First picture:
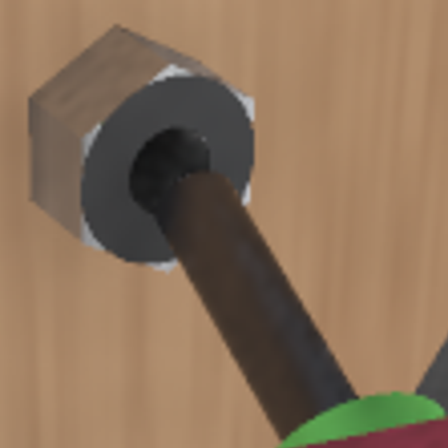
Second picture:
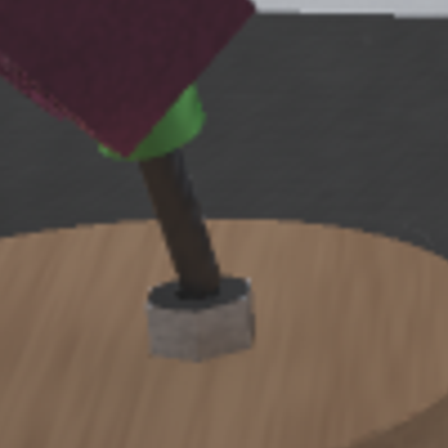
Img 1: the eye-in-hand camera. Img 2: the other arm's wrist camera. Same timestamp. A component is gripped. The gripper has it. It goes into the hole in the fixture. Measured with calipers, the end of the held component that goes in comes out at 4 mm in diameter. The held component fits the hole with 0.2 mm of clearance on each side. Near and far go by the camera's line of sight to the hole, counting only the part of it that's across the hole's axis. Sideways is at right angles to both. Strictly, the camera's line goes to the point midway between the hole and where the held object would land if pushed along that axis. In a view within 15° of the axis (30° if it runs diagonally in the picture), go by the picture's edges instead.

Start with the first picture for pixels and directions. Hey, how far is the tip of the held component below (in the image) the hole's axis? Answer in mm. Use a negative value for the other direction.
0

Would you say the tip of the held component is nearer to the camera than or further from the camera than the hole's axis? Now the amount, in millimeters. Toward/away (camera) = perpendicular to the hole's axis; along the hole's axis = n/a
further, 1 mm

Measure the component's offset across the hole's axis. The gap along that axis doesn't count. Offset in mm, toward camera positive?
-1 mm

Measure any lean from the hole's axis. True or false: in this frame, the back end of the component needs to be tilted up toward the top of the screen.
True
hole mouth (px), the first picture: (169, 171)
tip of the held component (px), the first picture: (189, 195)
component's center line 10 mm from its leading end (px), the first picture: (275, 343)
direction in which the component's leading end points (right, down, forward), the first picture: [-0.44, -0.75, 0.49]
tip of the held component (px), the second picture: (203, 287)
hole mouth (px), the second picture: (198, 292)
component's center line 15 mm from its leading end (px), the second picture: (159, 156)
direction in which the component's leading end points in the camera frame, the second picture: [0.15, 0.81, 0.57]
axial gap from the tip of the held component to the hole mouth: 1 mm
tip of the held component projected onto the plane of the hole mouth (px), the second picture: (204, 295)
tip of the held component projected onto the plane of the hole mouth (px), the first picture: (179, 187)

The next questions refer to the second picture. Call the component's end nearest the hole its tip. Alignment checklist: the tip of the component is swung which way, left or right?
right

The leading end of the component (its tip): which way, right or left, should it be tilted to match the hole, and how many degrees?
Left, 10°
